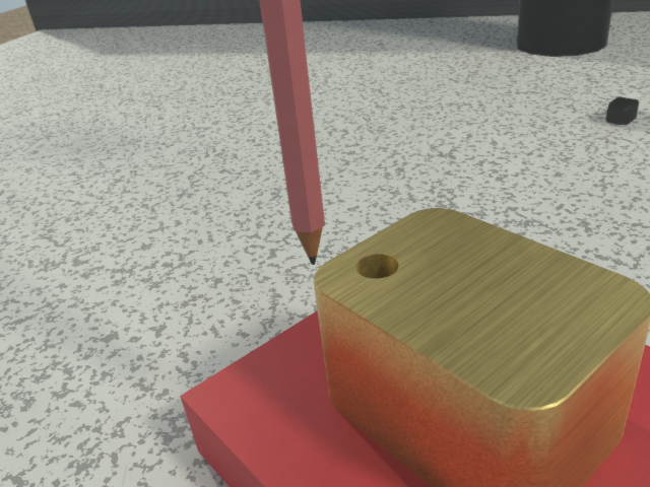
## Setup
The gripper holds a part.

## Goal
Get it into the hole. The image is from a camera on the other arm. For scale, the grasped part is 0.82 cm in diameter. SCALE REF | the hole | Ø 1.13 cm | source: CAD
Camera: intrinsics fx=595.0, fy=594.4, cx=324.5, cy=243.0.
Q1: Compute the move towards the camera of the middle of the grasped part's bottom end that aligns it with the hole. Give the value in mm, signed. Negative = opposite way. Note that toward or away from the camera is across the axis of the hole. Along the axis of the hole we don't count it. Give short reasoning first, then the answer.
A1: Bottom at (313, 264), hole at (377, 266)
Gap along the axis ≈ 10.3 mm
Pushed straight in, it lands at (318, 298)
Its miss has a component of 26.5 px towards the camera
Scale that way ≈ 2.32 px/mm
Offset = 26.5 / 2.32 = 11.4 mm
Answer: -11.4
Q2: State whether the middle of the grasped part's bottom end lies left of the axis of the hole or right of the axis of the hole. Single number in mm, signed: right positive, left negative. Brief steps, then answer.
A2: Bottom at (313, 264), hole at (377, 266)
Gap along the axis ≈ 10.3 mm
Pushed straight in, it lands at (318, 298)
Its miss has a component of 61.9 px left
Scale that way ≈ 3.94 px/mm
Offset = 61.9 / 3.94 = 15.7 mm
Answer: -15.7
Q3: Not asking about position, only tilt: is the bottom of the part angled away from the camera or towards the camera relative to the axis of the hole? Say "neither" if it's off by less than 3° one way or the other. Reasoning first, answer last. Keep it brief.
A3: If it were straight, the part would be seen about 56° from end-on
It's seen about 57° from end-on
Its upper end leans 57 - 56 = 1° away from the camera, so its bottom points towards the camera
Answer: neither
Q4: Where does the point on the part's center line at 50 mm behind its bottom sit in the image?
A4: (285, 48)
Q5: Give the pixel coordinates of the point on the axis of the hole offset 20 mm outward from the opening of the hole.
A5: (372, 198)
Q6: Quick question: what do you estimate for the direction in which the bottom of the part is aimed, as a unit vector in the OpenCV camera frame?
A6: [0.10, 0.85, 0.51]
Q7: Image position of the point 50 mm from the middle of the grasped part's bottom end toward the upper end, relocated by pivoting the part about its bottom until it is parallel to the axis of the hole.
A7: (284, 50)
